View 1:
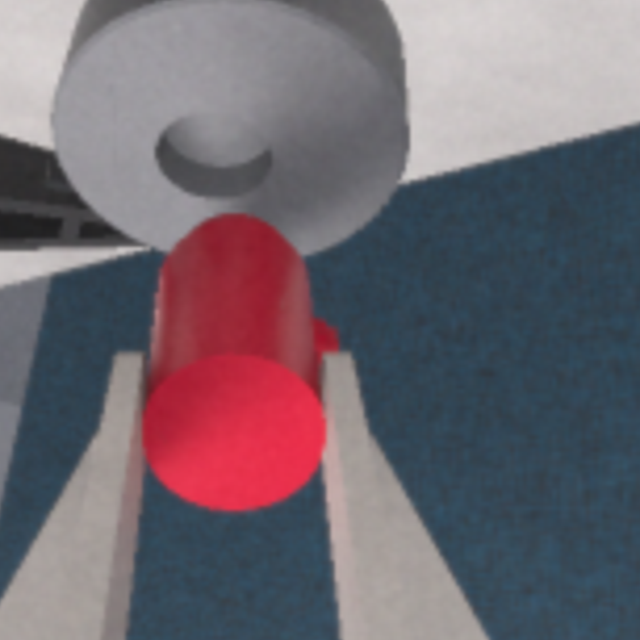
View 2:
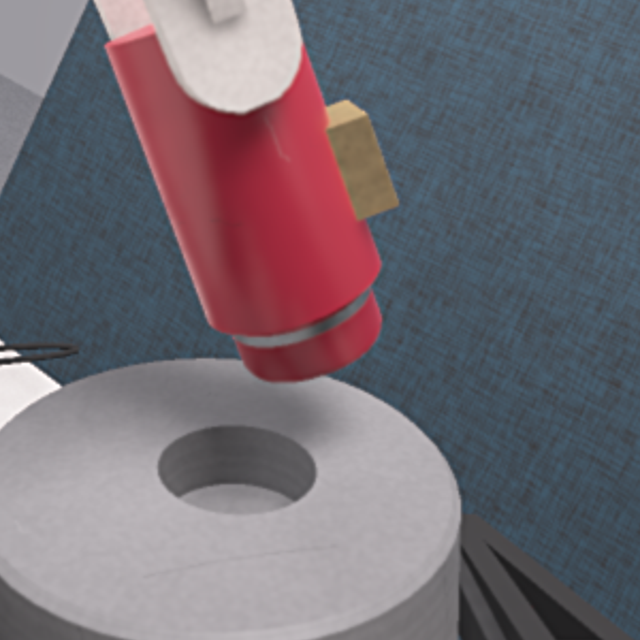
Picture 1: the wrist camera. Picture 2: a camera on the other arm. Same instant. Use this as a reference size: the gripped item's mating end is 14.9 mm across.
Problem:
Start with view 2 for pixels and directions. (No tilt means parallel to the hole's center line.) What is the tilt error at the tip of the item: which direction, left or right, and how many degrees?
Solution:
Right, 20°

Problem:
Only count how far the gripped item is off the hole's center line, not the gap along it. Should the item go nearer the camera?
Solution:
Yes

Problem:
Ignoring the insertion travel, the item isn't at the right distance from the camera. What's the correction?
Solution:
Bring it closer to the camera.

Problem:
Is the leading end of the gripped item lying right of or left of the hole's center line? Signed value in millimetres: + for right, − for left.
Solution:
7.4

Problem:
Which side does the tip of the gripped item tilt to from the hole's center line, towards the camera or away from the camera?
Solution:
away
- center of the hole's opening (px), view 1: [213, 157]
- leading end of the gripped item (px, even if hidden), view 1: [233, 262]
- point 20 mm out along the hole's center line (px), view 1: [198, 272]
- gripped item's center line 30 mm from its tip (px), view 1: [233, 399]
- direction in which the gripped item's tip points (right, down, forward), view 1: [0.01, -0.35, 0.94]
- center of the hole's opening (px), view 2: [236, 466]
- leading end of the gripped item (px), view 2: [313, 342]
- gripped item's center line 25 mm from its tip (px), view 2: [230, 116]
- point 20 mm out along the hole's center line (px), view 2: [237, 261]
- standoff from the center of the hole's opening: 9.7 mm
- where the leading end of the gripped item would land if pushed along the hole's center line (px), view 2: [312, 434]
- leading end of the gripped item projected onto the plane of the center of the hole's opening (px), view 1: [239, 209]
